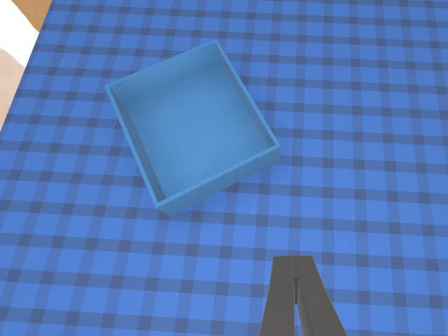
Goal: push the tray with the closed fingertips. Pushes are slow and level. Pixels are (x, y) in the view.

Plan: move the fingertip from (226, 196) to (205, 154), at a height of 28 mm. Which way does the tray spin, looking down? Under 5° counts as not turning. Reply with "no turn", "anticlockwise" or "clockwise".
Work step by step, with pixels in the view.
In the view, it goes mostly up.
The center of mass is at (195, 127). Projected to the push's height, it's at (192, 120).
The push's line passes through the center of mass.
Pushing up, through the center of mass, slides it with almost no turn.
Answer: no turn
